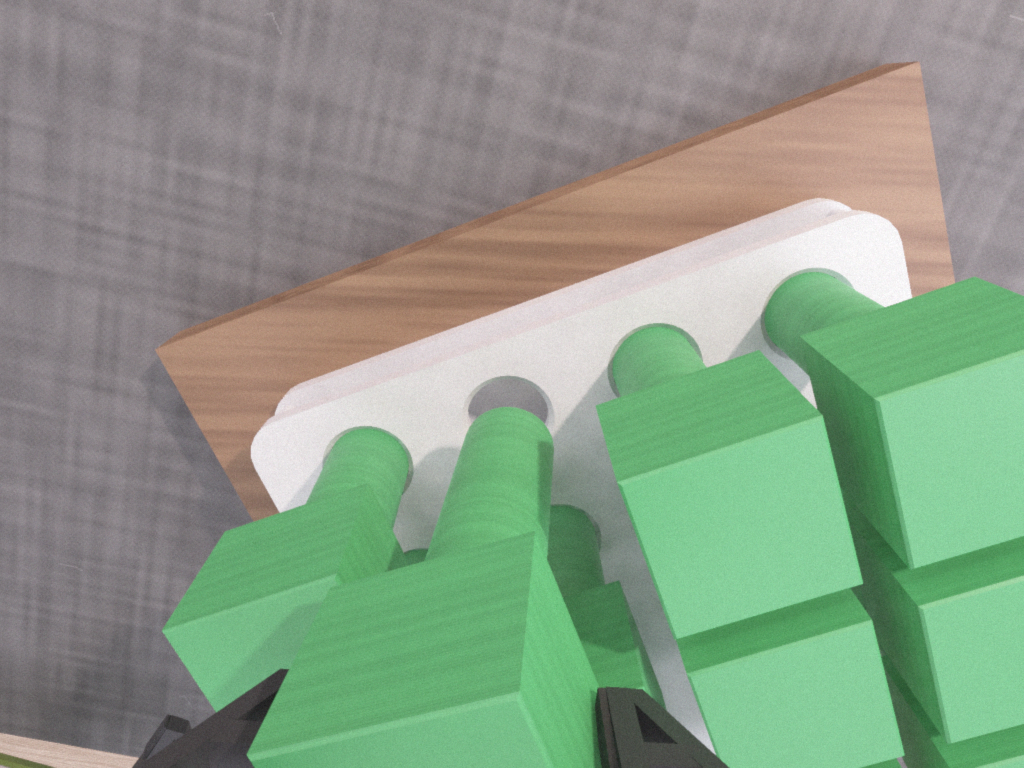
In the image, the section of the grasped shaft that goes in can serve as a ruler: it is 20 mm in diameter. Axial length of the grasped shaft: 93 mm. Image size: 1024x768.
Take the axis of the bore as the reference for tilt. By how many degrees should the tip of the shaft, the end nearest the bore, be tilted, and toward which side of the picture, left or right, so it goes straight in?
5° to the left
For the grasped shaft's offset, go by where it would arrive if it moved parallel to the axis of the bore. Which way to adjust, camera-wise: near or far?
Far.
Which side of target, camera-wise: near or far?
Near.
